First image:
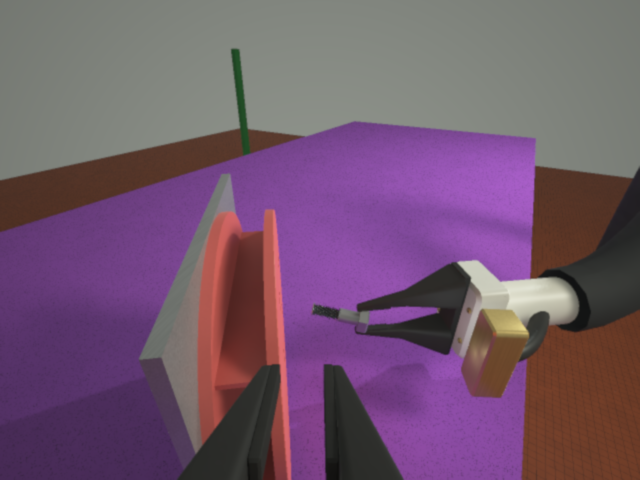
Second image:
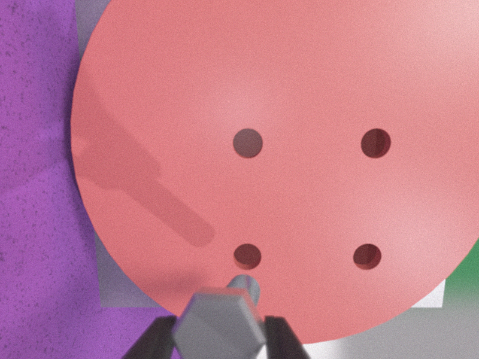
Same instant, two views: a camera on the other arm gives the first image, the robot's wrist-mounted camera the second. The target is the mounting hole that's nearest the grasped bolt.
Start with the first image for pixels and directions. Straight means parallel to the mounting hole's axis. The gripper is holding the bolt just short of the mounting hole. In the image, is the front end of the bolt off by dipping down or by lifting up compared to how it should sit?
up

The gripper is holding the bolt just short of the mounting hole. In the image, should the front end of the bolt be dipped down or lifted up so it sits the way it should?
down

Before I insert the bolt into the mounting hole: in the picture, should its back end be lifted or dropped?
Lifted

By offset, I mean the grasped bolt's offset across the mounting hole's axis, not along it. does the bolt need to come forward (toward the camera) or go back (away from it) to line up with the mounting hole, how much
forward, 2 mm

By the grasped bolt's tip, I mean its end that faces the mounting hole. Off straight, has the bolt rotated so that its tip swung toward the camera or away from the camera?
Away from the camera

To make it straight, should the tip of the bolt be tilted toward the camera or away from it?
The tip should be tilted 7° toward the camera.
